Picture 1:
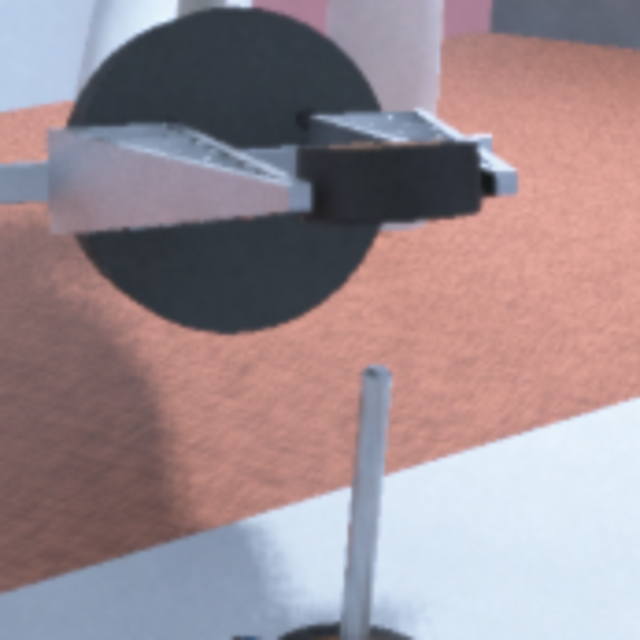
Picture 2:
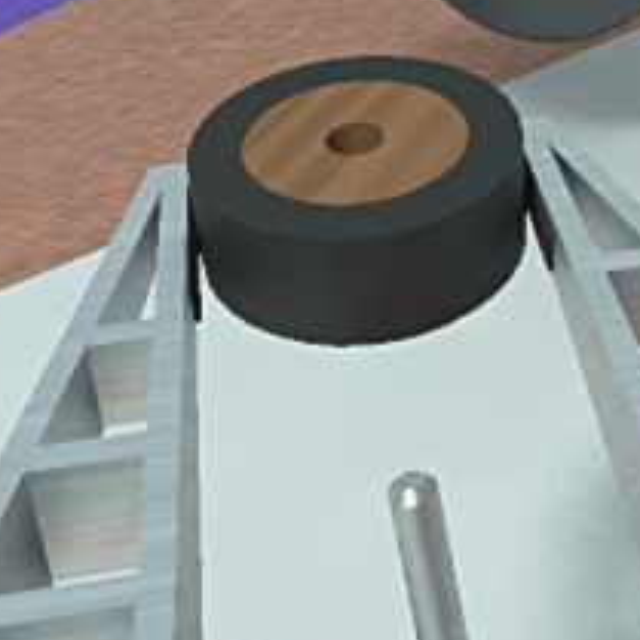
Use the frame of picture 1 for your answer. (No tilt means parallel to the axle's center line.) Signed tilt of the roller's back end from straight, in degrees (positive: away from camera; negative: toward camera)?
+8°
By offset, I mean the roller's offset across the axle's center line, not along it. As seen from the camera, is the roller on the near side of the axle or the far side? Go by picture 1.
near
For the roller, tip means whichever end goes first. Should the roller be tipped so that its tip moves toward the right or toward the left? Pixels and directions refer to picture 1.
Its tip should move toward the left.
